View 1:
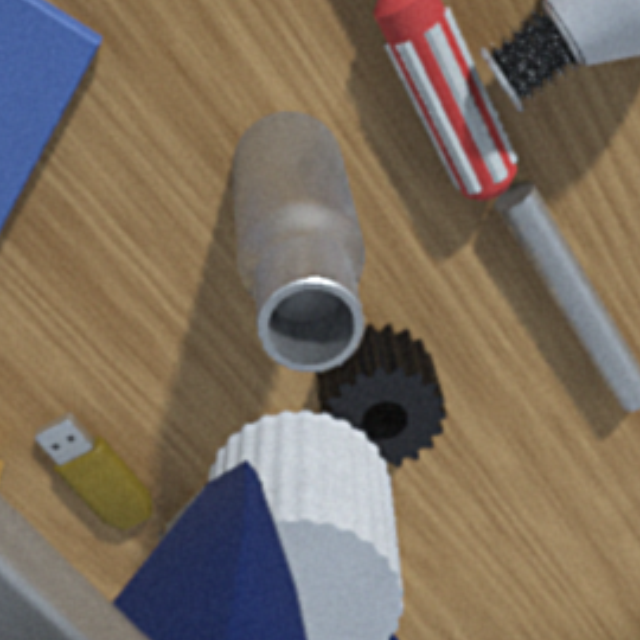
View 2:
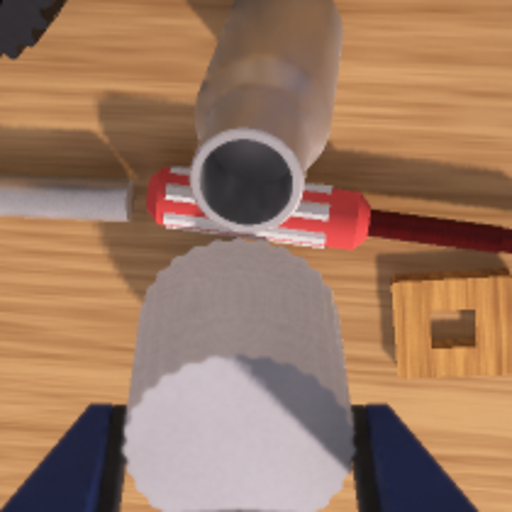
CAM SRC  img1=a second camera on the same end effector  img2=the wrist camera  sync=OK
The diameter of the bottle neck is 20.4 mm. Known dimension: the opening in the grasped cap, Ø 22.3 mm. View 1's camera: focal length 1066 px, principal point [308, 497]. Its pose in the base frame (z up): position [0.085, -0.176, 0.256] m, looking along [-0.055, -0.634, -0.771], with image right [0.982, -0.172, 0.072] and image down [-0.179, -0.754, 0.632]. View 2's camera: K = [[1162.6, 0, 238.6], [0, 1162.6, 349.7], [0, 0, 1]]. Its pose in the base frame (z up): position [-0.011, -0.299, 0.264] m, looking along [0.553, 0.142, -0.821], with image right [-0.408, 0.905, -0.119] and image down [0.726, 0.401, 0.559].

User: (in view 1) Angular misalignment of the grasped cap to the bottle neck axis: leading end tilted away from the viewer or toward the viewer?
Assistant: Away
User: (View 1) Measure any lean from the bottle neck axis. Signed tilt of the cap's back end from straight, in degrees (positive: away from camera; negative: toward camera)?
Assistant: -6°
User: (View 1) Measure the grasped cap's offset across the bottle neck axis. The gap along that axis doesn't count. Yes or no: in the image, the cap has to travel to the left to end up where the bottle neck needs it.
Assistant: No
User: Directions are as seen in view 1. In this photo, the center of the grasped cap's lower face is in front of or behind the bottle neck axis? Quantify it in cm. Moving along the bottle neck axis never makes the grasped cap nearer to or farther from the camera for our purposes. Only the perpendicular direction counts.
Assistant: In front, 0.27 cm
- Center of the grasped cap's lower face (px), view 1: [299, 490]
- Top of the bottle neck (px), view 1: [311, 328]
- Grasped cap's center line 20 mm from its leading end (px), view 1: [298, 571]
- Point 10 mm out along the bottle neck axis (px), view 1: [315, 355]
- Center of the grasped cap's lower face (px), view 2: [239, 326]
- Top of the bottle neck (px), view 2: [245, 183]
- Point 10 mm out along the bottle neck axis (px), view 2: [239, 209]
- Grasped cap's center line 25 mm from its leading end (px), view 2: [239, 439]
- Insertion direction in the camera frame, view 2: [0.12, -0.56, 0.82]
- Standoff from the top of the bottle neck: 5.15 cm
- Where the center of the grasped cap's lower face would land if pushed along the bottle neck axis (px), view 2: [274, 166]
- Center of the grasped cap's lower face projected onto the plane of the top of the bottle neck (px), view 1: [281, 319]
